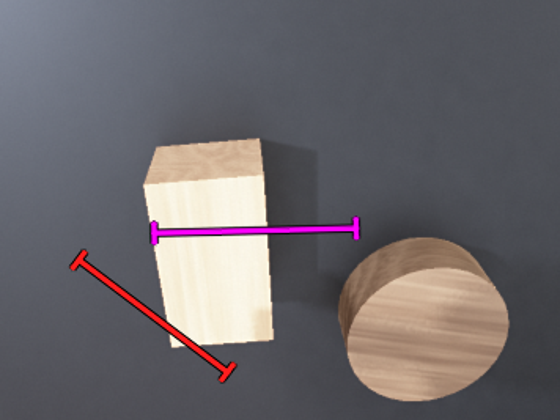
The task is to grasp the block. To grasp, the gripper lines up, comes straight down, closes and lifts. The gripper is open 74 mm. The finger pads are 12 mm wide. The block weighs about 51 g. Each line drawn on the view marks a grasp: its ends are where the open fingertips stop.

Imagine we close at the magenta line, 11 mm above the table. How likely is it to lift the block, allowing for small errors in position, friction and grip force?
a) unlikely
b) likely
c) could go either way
b
